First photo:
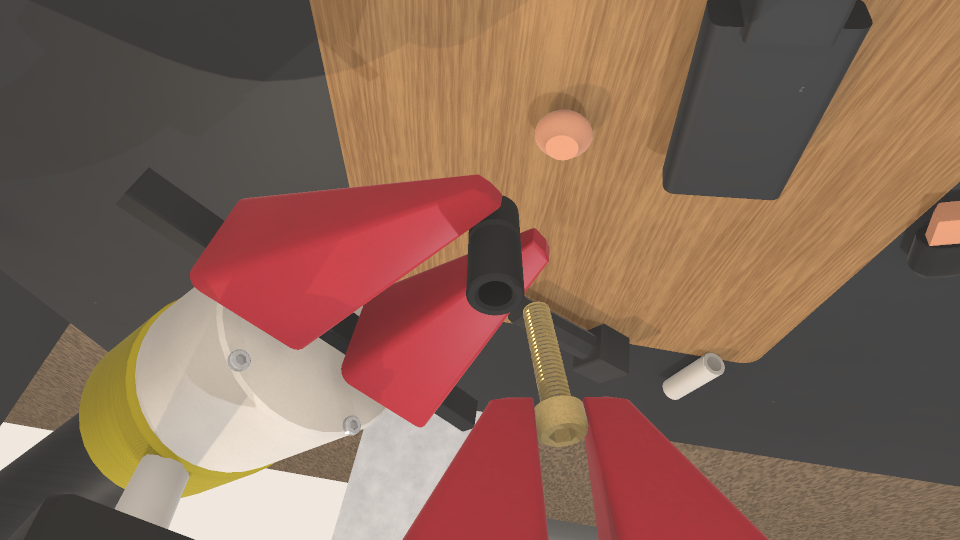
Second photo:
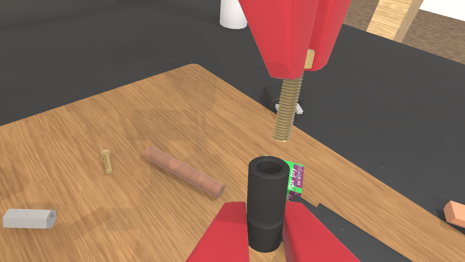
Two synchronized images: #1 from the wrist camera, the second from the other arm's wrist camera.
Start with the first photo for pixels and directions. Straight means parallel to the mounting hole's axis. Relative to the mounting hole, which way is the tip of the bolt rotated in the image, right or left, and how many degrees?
Left, 6 degrees
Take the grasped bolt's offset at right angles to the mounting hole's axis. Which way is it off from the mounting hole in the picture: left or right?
Right
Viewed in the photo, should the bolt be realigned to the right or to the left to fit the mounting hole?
Left
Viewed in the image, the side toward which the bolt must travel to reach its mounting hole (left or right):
Left
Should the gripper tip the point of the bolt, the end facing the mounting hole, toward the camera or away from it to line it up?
Away from it
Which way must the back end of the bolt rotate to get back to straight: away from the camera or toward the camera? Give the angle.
Toward the camera, 3°
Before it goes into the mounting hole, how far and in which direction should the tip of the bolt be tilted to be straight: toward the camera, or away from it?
3° away from the camera
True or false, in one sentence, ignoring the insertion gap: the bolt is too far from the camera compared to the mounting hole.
False, it is not too far from the camera.
